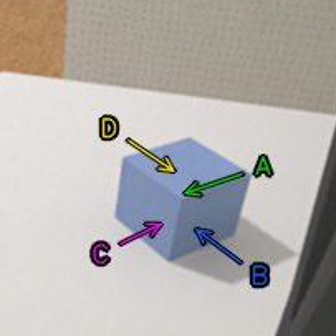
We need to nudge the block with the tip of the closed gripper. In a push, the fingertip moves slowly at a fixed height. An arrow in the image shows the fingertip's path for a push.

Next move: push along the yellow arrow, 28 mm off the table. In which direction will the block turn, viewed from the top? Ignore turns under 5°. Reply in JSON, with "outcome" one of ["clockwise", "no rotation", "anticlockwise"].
{"outcome": "clockwise"}
